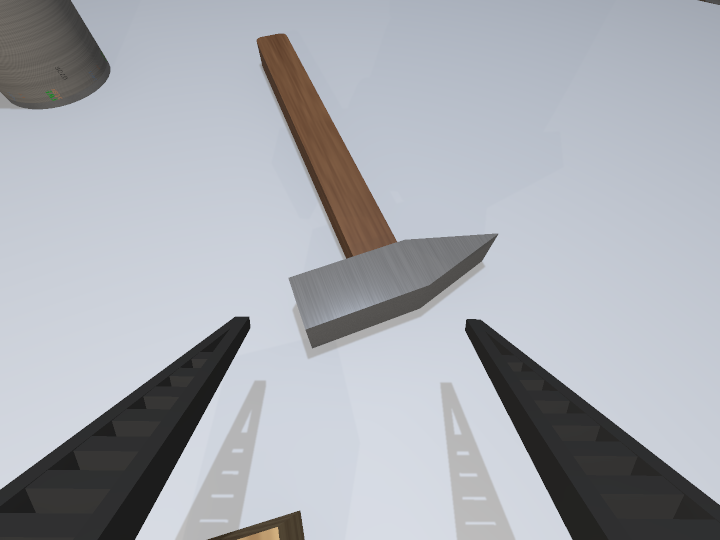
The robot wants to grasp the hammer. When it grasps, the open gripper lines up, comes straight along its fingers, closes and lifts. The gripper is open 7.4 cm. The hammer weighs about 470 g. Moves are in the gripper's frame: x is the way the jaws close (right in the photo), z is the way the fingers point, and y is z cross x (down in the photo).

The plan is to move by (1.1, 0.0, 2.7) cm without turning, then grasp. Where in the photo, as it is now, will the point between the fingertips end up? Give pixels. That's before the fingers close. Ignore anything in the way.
(384, 291)

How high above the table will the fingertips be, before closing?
3.1 cm

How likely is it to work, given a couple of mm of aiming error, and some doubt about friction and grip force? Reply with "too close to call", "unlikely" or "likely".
unlikely
